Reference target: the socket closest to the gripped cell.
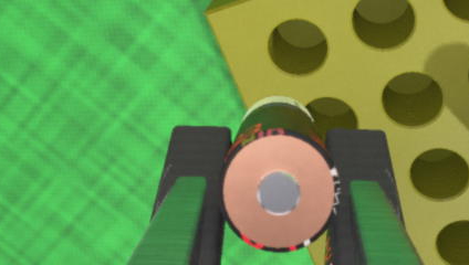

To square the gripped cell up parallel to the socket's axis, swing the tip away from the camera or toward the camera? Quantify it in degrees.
toward, 23°
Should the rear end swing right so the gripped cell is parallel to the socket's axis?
no
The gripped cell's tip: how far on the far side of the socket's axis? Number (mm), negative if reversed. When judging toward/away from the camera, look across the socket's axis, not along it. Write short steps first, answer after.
Tip at [277, 133], socket at [297, 48]
Gap along the axis ≈ 39.4 mm
Pushed straight in, it lands at [297, 54]
Its miss has a component of 6.1 px away from the camera
Scale that way ≈ 3.73 px/mm
Offset = 6.1 / 3.73 = 1.6 mm
Final answer: 1.6
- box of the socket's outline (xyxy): [267, 19, 327, 75]
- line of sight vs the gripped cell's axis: 8°
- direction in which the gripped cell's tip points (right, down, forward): [0.02, 0.07, 1.00]
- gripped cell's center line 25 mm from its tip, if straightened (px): [258, 212]
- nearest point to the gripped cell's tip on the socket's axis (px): [277, 125]
